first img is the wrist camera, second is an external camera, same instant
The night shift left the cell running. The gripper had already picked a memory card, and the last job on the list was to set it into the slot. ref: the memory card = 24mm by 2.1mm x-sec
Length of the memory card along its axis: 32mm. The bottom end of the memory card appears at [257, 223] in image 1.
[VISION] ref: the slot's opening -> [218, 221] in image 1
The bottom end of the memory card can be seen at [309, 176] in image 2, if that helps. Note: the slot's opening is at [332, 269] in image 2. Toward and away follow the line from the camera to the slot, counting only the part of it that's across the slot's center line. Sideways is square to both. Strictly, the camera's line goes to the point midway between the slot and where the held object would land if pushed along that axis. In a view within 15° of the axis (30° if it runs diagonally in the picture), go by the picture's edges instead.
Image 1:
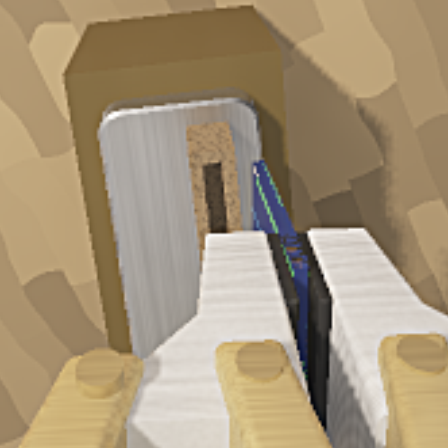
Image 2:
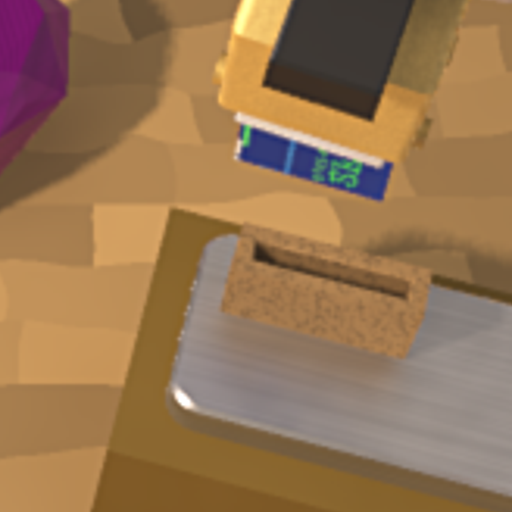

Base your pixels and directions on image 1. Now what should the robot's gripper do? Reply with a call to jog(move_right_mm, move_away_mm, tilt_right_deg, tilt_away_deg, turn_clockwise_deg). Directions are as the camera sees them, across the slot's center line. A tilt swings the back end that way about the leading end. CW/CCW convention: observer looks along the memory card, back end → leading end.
jog(-7.2, 7.2, -2, 3, -5)
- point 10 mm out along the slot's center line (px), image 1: [223, 251]
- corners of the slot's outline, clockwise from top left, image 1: [203, 166], [221, 163], [232, 274], [215, 276]
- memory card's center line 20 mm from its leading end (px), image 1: [280, 293]
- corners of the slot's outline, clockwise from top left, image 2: [257, 240], [412, 280], [409, 298], [253, 258]
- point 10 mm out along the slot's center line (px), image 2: [345, 236]
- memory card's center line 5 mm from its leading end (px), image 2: [313, 157]
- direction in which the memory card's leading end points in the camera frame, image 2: [0.02, 0.57, 0.82]
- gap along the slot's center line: 0.0145 m
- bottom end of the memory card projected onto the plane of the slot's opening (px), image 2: [292, 224]
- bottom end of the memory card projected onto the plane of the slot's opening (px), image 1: [246, 183]
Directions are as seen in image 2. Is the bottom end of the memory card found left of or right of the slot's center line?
left
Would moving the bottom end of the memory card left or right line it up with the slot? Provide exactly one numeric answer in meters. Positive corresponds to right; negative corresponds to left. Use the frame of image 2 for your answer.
0.0085
